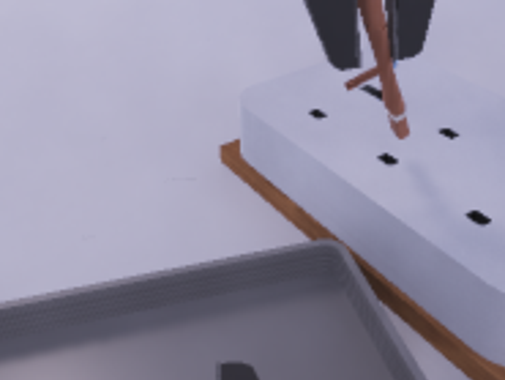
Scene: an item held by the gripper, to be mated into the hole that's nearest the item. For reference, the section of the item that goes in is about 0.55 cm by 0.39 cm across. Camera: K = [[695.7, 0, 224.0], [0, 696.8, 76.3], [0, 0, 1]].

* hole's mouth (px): (388, 159)
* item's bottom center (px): (401, 132)
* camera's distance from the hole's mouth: 22.3 cm
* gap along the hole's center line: 8.4 mm
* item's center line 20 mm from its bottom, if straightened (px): (406, 74)
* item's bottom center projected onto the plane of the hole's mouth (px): (398, 155)
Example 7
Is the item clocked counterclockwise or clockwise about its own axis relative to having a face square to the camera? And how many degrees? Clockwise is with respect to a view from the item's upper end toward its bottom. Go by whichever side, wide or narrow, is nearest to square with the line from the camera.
Hard to tell from this view: somewhere between 14° counterclockwise and 79° counterclockwise. I'd look again from closer, or from another side.
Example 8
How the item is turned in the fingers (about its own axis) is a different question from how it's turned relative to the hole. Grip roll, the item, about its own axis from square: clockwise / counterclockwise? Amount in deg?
Hard to tell from this view: probably between 35° clockwise and 30° counterclockwise. A closer look or another angle would help.
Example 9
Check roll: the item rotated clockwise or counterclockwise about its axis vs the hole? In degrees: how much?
Unclear from this view: probably between 57° clockwise and 9° counterclockwise. I'd look again from closer, or from another side.
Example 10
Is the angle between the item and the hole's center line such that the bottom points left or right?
right
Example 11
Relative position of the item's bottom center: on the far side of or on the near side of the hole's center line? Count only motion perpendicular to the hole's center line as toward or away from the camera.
far side
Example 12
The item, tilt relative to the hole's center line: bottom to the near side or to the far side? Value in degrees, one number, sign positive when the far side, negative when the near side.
17
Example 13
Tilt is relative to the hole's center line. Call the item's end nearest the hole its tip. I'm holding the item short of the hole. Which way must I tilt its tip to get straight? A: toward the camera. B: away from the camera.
A
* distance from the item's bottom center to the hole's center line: 4.3 mm
